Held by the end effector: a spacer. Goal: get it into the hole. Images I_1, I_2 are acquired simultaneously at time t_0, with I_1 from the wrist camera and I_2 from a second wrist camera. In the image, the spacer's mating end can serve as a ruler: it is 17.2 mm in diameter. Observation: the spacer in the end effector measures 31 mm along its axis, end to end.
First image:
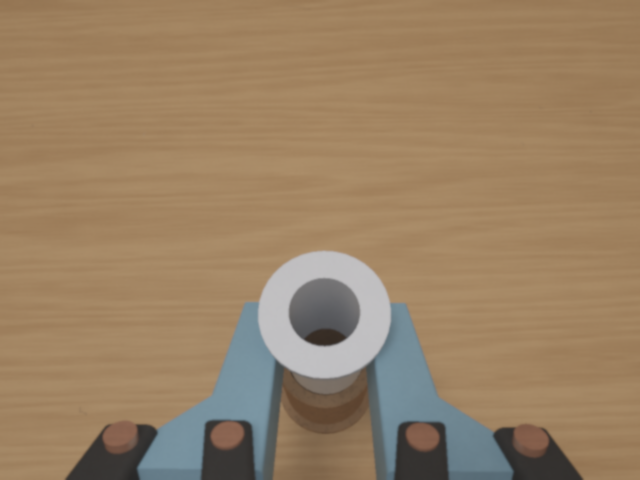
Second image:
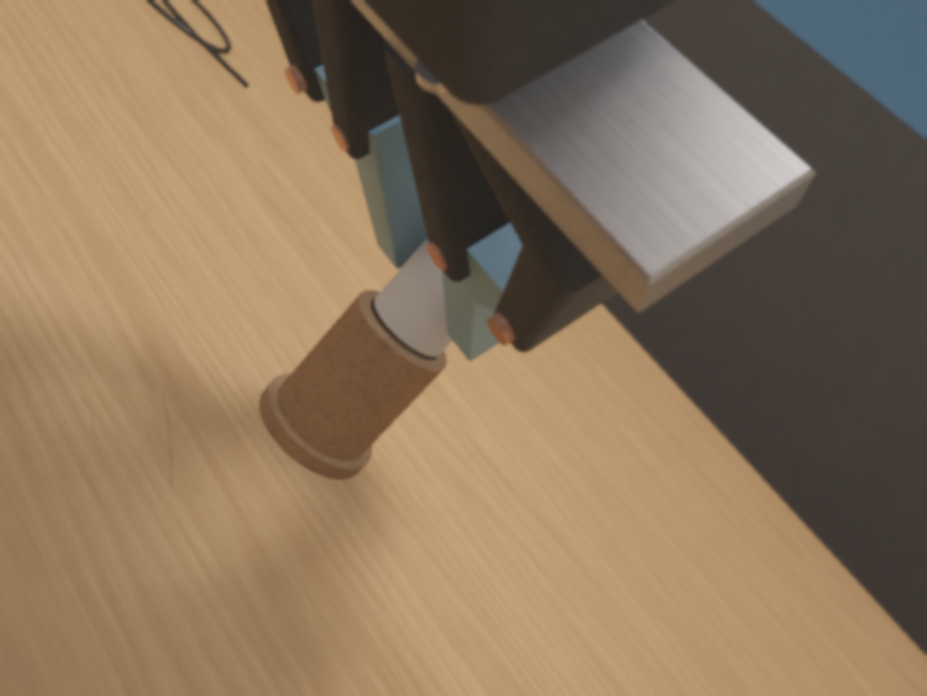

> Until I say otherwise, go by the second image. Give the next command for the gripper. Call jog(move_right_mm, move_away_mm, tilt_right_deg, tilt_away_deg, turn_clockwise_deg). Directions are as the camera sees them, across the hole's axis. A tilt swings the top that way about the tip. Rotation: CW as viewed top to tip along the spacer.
jog(-0.1, 0.1, 0, 0, 0)
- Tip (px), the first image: (325, 355)
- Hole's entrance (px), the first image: (325, 356)
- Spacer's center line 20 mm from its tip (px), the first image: (325, 329)
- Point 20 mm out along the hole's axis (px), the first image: (325, 331)
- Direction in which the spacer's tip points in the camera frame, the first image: [0.02, 0.44, 0.90]
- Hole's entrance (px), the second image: (405, 328)
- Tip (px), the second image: (408, 325)
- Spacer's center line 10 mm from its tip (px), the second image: (440, 289)
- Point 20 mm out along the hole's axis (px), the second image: (470, 256)
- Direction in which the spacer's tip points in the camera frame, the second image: [-0.65, 0.69, 0.32]
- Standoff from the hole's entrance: 1.1 mm
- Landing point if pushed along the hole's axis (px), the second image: (405, 329)
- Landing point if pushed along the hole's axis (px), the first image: (325, 356)
